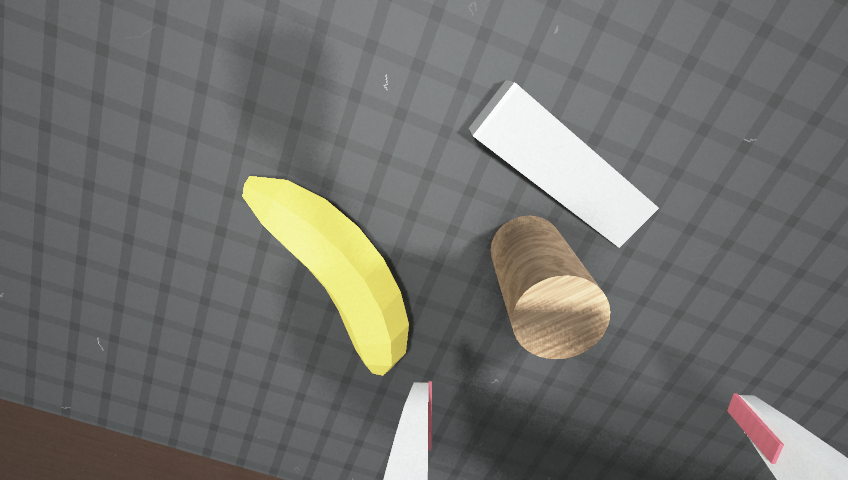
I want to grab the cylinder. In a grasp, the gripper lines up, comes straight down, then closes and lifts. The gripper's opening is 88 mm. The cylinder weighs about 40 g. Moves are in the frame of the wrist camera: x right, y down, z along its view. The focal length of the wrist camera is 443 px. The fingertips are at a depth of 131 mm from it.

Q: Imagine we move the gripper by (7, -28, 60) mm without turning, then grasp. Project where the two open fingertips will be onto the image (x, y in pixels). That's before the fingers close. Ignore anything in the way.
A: (446, 279) and (650, 287)

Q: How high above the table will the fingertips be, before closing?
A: 37 mm

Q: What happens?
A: It's held firmly, and lifts cleanly.

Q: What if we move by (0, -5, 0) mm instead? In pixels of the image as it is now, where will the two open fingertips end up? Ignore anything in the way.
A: (431, 374) and (729, 386)

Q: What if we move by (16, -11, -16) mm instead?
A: (494, 368) and (835, 381)

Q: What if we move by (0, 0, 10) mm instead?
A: (431, 379) and (708, 390)

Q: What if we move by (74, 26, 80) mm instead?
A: (584, 387) and (769, 394)
